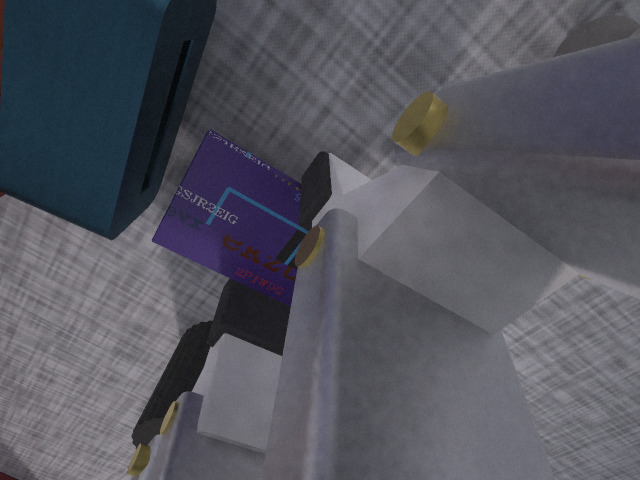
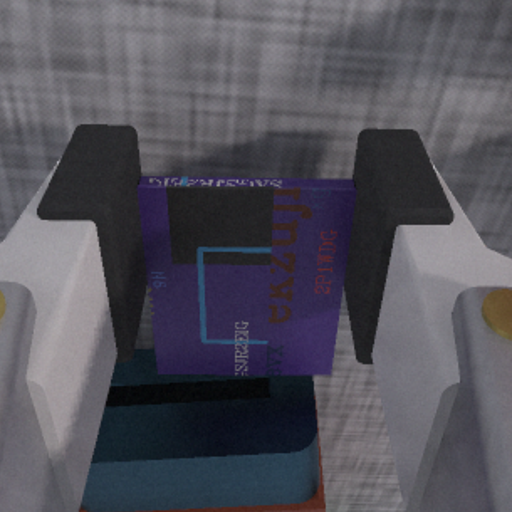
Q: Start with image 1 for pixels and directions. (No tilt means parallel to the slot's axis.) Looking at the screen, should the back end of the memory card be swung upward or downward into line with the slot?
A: upward
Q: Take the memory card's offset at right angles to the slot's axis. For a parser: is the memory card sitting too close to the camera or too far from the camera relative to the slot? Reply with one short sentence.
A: It is too far from the camera.
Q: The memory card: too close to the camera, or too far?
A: Too far
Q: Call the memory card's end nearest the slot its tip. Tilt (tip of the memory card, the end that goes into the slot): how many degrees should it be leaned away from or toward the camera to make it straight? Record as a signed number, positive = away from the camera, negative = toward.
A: 7.8°
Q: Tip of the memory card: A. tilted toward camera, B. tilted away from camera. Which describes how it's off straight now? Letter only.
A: A
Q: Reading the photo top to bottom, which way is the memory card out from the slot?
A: Toward the bottom
